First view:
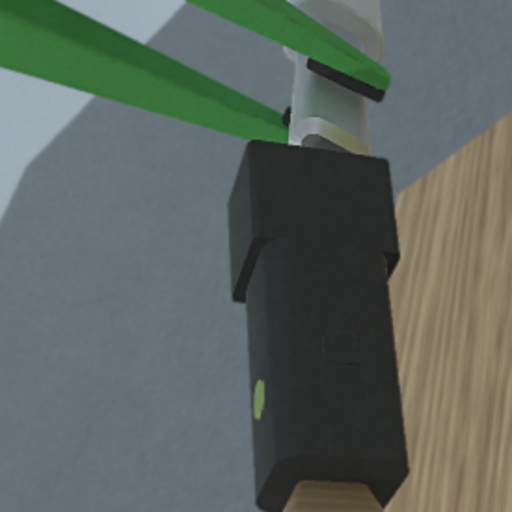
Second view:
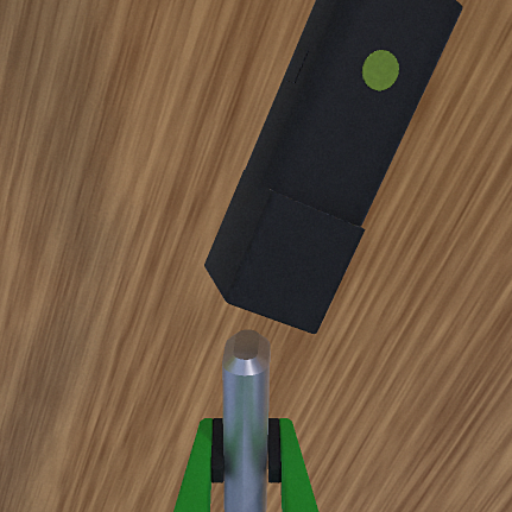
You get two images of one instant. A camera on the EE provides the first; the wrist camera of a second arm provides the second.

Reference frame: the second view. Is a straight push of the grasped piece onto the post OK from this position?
Not yet. Tilt the grasped piece's tail end 23 deg left and 17 deg toward the camera, pivoting on its leading end. Roll it 14 deg clockwise, as seen from its tail end. Shift the grasped piece 2 mm left and 3 mm away from the camera. Then guide it straight on.
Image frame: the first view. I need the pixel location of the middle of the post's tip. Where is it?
(329, 154)
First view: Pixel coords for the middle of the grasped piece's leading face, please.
(307, 182)
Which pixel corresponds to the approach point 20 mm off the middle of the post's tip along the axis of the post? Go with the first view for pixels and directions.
(328, 204)
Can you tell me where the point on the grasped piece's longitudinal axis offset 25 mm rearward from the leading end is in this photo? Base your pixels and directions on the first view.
(317, 315)
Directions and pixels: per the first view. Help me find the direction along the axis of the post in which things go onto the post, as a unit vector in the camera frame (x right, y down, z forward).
[-0.02, -0.57, 0.82]
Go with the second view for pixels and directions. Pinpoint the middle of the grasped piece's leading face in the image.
(257, 298)
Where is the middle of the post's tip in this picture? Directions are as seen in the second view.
(246, 344)
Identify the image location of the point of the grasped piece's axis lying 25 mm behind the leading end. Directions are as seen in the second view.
(318, 159)
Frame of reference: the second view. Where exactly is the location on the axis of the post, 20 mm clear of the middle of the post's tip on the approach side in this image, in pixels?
(247, 242)
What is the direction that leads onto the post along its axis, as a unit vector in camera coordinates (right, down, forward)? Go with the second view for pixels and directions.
[0.00, 0.85, 0.53]
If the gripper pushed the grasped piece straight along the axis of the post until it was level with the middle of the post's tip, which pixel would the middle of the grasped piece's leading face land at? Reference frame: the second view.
(256, 353)
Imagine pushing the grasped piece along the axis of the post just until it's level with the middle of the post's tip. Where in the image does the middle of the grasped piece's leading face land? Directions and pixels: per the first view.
(308, 156)
